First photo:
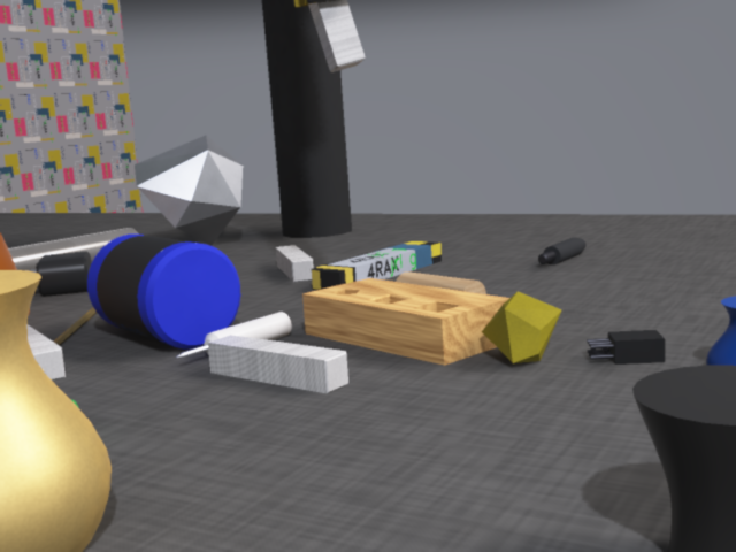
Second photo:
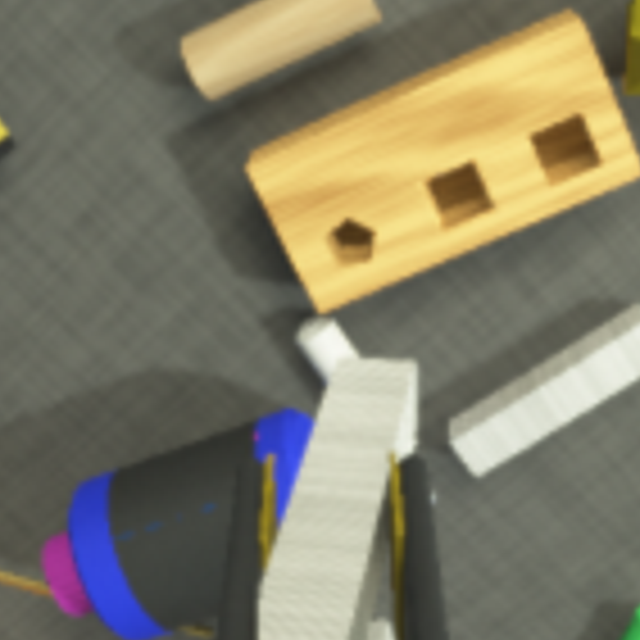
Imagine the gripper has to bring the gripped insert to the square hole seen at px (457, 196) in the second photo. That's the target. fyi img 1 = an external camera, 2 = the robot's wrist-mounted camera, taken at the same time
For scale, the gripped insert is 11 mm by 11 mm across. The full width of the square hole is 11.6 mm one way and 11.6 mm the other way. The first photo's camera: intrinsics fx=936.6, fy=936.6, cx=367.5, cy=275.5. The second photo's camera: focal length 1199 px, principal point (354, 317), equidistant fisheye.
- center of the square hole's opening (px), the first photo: (389, 299)
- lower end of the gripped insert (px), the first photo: (347, 66)
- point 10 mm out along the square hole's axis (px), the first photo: (387, 272)
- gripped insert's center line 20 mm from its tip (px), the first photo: (331, 13)
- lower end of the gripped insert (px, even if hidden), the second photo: (378, 388)
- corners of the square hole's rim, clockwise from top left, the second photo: (421, 183), (472, 161), (493, 209), (443, 231)
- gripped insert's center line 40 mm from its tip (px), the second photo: (322, 587)
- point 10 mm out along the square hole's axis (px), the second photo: (460, 209)
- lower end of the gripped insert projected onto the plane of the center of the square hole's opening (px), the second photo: (382, 219)
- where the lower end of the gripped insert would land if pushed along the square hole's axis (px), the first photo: (363, 293)
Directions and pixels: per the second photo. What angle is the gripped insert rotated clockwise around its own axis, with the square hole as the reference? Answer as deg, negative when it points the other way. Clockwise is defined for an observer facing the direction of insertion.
+23.9
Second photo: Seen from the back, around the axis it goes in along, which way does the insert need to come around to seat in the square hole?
Counterclockwise
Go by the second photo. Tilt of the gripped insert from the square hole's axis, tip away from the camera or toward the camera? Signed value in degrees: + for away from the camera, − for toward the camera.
-11.3
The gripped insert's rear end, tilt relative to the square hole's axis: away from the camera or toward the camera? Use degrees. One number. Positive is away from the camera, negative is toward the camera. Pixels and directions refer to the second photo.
+11.3
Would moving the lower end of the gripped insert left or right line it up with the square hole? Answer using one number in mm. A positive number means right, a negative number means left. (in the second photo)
+16
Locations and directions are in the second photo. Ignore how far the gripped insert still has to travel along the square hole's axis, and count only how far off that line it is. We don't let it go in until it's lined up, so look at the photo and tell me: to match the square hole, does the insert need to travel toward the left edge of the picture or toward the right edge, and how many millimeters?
Toward the right edge, 16 mm
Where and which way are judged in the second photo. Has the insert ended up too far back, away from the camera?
Yes
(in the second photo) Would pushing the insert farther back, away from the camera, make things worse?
Yes
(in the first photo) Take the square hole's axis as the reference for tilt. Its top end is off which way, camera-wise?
Away from the camera.
